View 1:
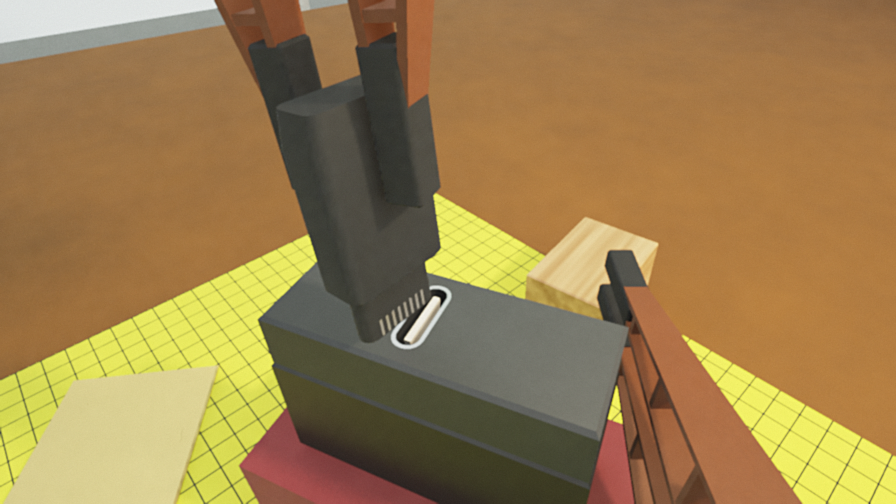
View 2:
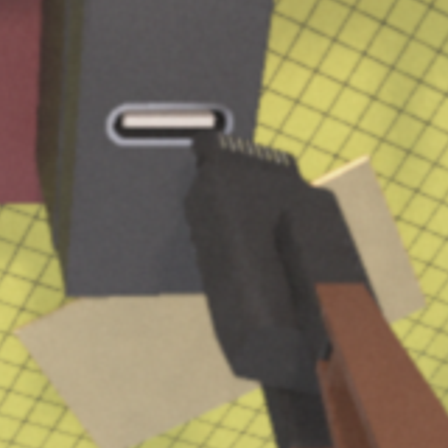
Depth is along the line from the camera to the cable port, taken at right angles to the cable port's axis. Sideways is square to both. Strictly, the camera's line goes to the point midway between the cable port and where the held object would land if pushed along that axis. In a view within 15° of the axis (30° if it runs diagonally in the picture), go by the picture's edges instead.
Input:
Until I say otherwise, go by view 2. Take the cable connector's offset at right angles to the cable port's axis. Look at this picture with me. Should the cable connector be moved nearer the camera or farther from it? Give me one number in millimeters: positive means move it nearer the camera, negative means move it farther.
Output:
+4.4 mm
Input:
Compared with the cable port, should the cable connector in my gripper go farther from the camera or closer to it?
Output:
It should go closer to the camera.
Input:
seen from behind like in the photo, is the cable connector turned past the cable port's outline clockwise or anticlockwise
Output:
clockwise
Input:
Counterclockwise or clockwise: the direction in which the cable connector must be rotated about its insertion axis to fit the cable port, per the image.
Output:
counterclockwise
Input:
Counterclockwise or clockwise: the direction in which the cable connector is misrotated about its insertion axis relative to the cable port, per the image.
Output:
clockwise
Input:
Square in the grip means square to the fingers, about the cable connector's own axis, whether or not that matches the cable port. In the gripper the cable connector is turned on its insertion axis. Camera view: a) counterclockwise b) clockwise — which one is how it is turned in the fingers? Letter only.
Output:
b
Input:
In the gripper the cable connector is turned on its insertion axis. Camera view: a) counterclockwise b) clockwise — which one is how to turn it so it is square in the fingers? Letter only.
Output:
a
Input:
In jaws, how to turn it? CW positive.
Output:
-17°
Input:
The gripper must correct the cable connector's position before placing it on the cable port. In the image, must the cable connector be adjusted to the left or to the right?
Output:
To the left
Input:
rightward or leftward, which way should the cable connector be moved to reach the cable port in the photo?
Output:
leftward
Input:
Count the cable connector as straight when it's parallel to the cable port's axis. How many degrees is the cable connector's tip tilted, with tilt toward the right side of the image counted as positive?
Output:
4°
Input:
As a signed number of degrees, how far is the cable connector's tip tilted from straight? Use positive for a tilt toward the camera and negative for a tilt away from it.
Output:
+4°
